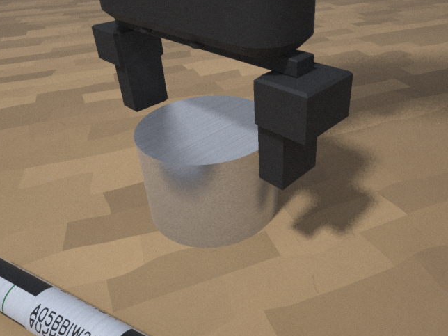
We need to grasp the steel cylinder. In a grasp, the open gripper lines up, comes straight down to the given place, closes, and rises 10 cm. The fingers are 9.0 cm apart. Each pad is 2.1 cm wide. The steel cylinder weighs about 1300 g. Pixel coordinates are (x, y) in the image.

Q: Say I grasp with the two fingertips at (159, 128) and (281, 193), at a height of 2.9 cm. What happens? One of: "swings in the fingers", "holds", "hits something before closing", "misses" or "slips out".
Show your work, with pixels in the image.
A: Way in: clear.
The fingers overlap it by 1.8 cm from their tips.
Width at the pads: 6.7 cm
Once gripped, the pads press on it head-on.
Weight: about 1300 g
Center of mass: (211, 164), 0.1 cm horizontally from the middle of where it's gripped
The pads can hold that.
Answer: holds
